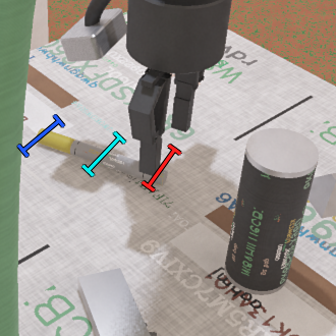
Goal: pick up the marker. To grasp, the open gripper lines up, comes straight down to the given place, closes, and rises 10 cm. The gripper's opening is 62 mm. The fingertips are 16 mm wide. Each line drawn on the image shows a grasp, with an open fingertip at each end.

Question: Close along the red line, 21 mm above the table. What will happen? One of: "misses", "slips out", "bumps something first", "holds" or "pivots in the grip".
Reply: misses
